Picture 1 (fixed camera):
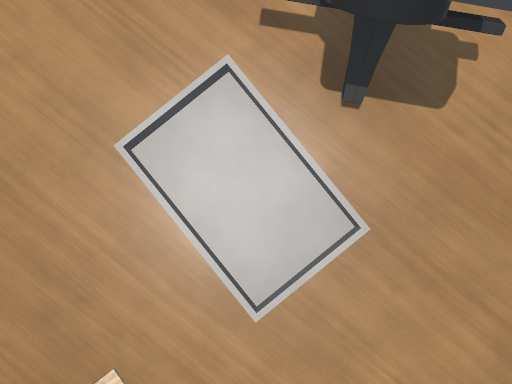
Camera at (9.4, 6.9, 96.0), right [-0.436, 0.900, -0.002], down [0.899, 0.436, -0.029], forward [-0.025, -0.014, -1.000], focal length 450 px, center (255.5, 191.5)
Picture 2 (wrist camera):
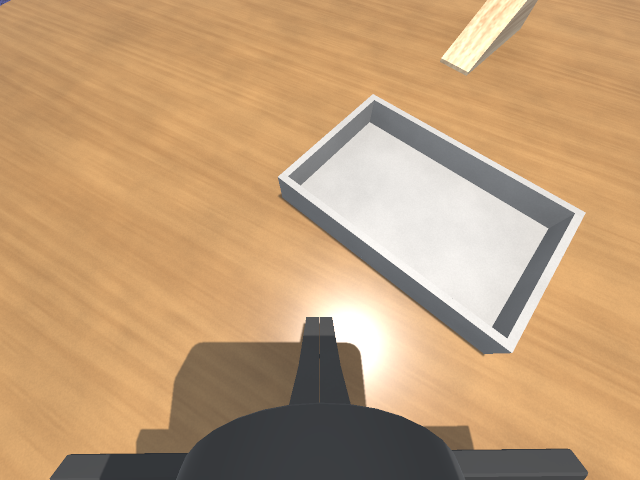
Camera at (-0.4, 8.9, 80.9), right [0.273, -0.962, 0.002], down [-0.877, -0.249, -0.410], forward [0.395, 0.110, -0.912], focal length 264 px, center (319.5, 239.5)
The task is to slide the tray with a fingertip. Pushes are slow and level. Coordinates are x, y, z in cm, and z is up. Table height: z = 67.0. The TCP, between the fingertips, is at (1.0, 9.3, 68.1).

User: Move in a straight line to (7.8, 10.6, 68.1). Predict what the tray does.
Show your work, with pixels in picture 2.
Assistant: The push goes from (319, 325) to (330, 197).
In picture 2, it goes mostly up.
The center of mass is at (417, 208). Projected to the push's height, it's at (420, 203).
The push's line passes left of the center of mass.
Pushing up, left of the center of mass, turns it clockwise.
Answer: It slides, and turns clockwise by about 15° (seen from above).

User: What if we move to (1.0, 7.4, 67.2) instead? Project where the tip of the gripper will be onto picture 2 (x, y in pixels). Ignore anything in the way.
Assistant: (356, 338)

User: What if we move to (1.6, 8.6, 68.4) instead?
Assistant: (338, 315)
